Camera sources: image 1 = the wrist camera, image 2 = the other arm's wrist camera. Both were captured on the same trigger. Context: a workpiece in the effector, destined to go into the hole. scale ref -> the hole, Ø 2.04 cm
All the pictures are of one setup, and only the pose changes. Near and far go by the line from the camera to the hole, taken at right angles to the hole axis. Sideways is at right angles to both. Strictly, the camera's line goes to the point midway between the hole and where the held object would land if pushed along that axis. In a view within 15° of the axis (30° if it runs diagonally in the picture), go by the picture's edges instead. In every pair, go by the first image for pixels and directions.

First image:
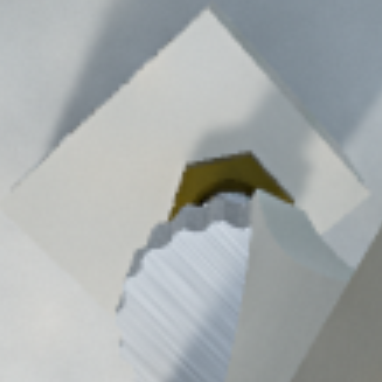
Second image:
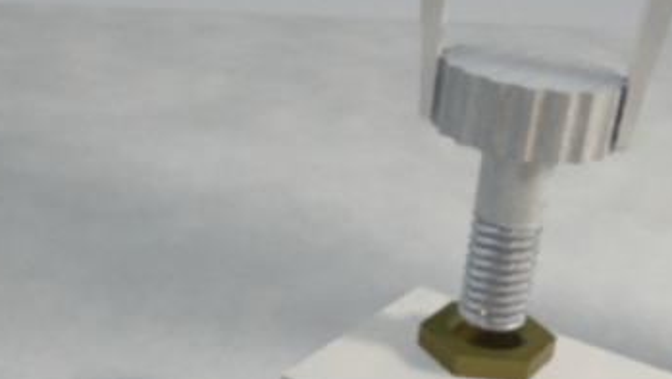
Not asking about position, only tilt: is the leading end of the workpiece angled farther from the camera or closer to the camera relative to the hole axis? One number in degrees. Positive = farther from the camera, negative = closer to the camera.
0

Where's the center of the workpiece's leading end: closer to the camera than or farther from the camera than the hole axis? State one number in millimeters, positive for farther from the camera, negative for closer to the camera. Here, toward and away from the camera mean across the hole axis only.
0

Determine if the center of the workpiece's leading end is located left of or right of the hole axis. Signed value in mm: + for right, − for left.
0
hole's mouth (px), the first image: (229, 217)

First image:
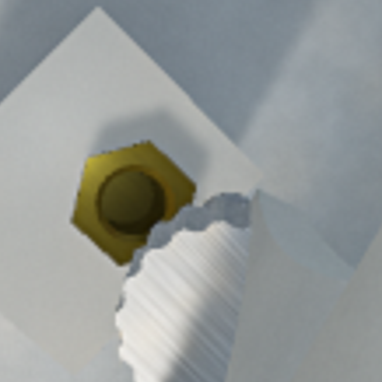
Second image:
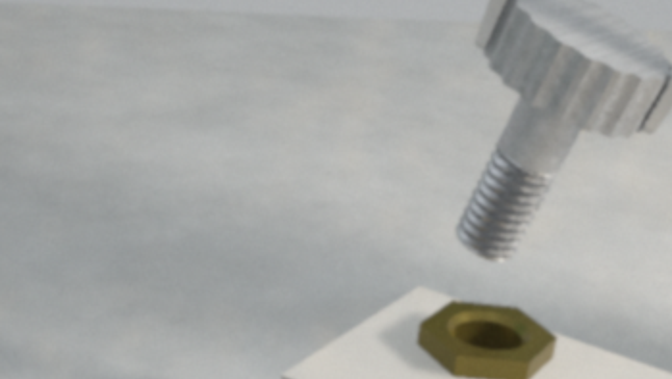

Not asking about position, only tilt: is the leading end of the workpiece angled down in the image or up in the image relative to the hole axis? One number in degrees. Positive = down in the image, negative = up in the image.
-12

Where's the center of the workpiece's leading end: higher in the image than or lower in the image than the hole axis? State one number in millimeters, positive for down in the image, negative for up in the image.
5

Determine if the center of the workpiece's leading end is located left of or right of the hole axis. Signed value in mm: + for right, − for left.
27
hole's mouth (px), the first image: (135, 203)

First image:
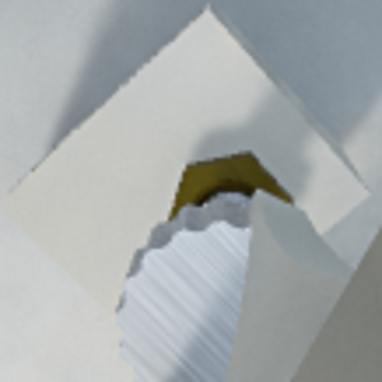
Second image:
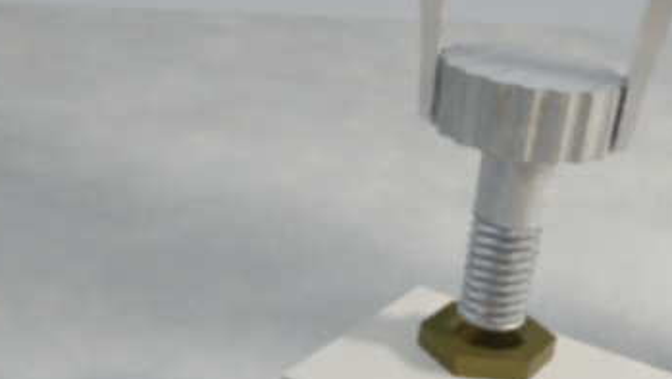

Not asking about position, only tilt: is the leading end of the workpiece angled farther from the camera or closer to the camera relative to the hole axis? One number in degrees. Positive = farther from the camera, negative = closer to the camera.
0

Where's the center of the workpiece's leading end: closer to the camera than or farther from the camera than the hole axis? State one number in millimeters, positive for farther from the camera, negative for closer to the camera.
0

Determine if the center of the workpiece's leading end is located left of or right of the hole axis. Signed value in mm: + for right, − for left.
0
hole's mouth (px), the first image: (229, 217)

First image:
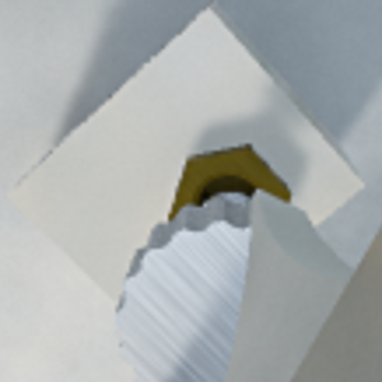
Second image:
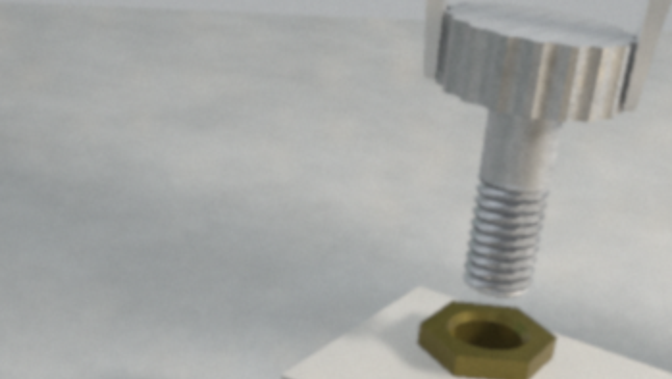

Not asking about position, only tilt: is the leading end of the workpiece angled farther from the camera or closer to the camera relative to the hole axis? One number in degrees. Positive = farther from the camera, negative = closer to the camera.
0

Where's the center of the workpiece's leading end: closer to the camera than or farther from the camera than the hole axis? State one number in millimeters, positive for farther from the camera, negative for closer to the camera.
0

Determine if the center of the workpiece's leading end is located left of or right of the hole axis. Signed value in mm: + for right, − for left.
0
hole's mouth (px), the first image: (229, 207)

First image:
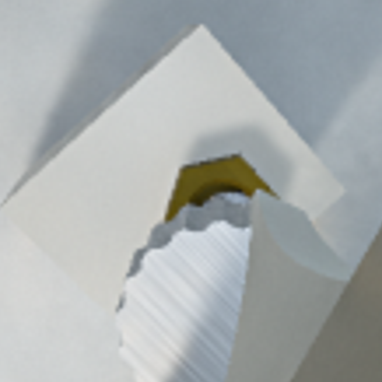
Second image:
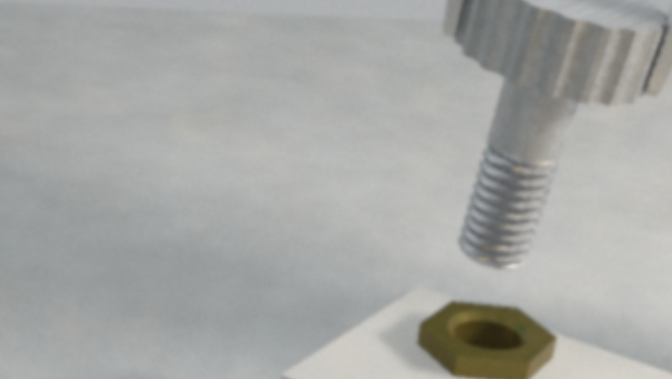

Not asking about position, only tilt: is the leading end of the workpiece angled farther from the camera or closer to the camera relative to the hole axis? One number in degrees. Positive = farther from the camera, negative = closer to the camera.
0

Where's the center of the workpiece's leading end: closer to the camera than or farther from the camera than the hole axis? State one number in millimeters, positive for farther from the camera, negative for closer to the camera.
-4
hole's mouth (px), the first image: (222, 214)
